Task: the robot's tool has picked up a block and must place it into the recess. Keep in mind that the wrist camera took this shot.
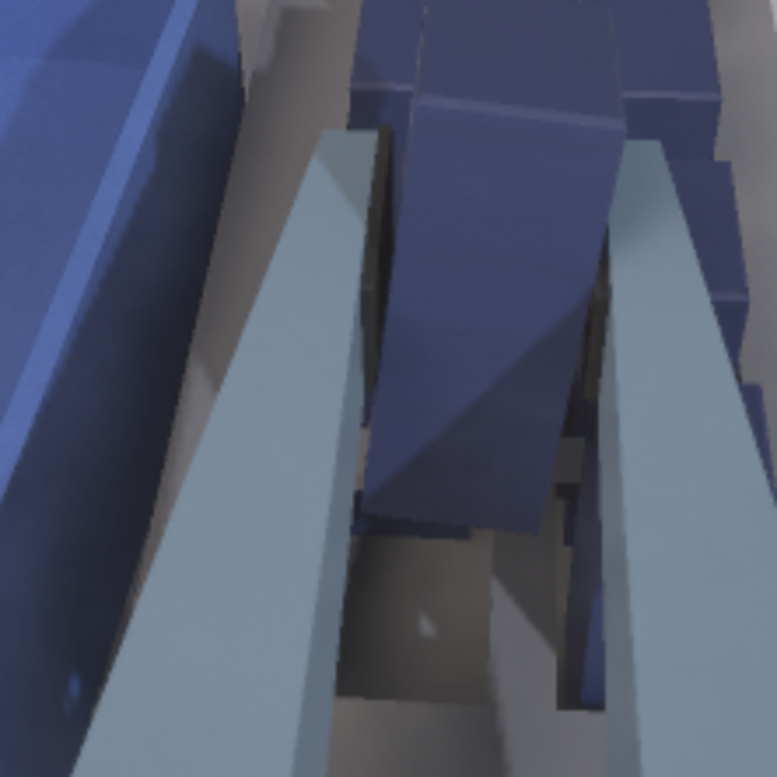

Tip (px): (451,449)
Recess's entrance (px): (386,580)
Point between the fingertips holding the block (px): (488,179)
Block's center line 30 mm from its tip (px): (504,146)
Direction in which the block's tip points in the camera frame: [-0.11, 0.83, 0.55]
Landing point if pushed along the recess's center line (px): (450,541)
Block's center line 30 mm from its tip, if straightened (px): (456,182)

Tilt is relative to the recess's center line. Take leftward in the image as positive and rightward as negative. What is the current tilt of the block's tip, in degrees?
7°

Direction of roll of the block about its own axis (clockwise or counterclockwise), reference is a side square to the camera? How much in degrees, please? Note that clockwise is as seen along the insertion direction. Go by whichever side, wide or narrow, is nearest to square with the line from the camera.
Counterclockwise, 5°

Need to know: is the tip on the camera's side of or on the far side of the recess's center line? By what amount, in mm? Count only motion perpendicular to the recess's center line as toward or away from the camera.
Far side, 4.3 mm

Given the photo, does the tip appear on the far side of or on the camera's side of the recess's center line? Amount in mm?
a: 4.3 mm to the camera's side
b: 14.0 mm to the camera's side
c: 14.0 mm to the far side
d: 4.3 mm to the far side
d

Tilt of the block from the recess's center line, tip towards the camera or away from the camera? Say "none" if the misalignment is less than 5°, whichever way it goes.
Towards

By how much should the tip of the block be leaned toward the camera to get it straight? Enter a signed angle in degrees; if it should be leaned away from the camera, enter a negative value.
-10°
